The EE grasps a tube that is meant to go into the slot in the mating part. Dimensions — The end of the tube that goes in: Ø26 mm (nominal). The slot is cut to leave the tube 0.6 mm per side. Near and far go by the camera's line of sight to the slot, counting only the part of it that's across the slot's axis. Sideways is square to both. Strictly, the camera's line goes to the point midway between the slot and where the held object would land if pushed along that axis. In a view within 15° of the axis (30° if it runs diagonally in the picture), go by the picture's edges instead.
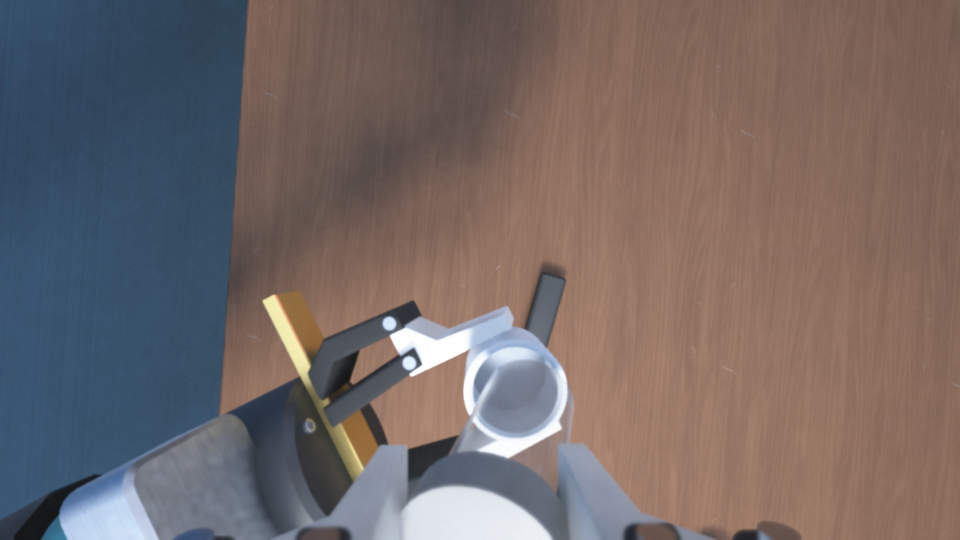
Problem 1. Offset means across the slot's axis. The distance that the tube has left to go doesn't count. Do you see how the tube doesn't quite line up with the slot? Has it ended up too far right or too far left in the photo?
It's ended up too far right.

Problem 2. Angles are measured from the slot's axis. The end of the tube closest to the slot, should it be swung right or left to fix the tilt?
It should be swung left.

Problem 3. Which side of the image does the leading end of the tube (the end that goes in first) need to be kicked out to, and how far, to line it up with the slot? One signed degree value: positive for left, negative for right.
20°

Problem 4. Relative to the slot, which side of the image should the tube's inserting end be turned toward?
Left

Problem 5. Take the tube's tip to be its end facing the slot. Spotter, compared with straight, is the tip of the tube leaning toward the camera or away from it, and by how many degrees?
Toward the camera, 7°

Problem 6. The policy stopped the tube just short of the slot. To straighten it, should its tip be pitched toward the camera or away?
Its tip should be pitched away from the camera.

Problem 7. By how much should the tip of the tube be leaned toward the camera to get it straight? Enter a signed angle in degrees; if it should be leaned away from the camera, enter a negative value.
-7°
